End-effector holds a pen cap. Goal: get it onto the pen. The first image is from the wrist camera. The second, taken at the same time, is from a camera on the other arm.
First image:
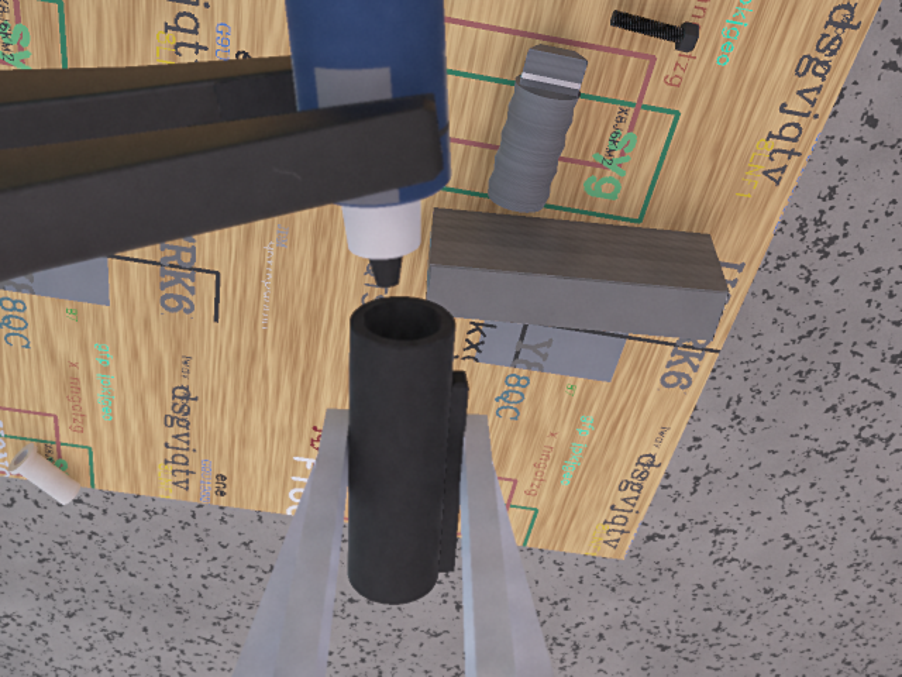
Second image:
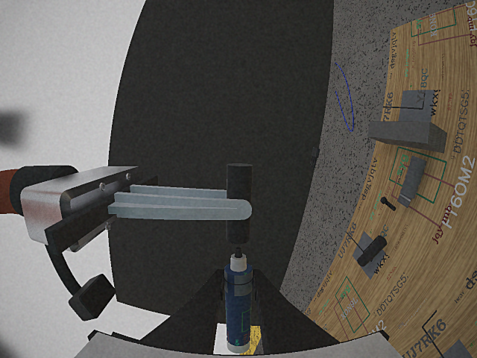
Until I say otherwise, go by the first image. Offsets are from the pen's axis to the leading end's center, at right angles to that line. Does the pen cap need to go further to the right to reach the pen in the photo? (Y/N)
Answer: N

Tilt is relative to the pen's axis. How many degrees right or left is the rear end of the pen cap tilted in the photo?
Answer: 6° left.

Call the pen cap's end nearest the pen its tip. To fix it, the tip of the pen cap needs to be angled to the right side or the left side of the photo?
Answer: It needs to be angled to the left side.

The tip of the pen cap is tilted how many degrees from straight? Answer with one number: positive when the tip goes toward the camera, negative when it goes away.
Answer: +2°

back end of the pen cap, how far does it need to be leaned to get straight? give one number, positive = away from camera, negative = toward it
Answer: -2°

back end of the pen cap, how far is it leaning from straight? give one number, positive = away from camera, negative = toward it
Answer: +2°
